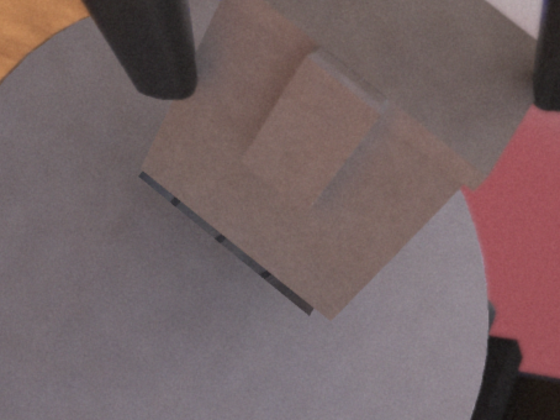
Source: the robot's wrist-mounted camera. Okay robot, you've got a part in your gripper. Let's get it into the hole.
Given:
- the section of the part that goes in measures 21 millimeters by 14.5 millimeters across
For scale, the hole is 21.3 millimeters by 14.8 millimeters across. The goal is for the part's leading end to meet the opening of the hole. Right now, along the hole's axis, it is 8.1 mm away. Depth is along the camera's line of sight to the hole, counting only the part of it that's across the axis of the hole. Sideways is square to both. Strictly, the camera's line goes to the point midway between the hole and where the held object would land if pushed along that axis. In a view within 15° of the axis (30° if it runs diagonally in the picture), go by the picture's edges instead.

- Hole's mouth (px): (263, 194)
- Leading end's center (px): (279, 193)
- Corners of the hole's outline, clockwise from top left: (220, 81), (371, 209), (309, 316), (138, 176)
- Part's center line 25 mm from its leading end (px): (395, 27)
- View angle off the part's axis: 35.7°
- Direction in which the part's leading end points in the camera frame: [-0.43, 0.58, 0.69]
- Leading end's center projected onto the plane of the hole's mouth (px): (241, 224)

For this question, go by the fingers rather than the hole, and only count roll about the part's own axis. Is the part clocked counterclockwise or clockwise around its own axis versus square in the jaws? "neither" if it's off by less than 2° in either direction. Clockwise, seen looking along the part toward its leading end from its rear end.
Clockwise

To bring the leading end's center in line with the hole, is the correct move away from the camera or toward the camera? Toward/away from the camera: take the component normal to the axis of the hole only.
Away

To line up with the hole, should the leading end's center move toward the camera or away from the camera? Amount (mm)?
Away, 4 mm

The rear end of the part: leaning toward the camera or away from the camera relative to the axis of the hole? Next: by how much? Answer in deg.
Toward, 0.7°

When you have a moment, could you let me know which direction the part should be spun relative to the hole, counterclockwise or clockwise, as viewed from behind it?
Counterclockwise

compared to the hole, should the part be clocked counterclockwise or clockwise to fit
counterclockwise

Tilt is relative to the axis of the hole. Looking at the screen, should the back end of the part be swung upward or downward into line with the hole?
downward

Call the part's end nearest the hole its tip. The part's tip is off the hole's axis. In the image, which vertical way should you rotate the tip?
Up
